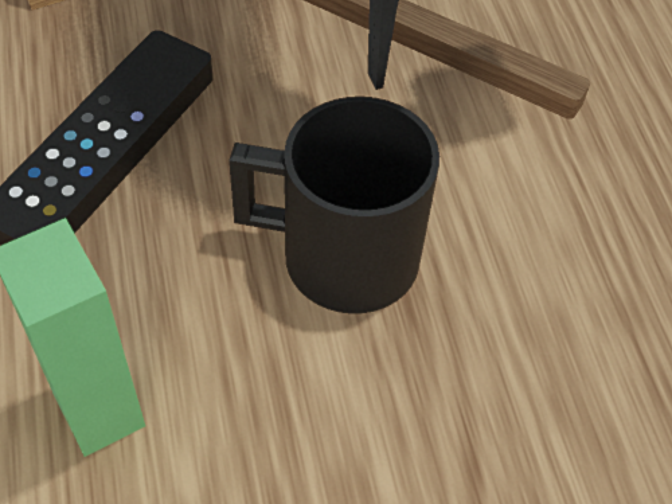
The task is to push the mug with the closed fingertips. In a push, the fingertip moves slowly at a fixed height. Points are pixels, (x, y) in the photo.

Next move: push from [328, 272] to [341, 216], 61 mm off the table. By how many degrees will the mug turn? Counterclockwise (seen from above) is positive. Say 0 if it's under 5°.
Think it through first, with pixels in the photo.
In the photo, it goes mostly up.
The center of mass is at [344, 213]. Projected to the push's height, it's at [346, 184].
The push's line passes through the center of mass.
Pushing up, through the center of mass, slides it with almost no turn.
Answer: 0
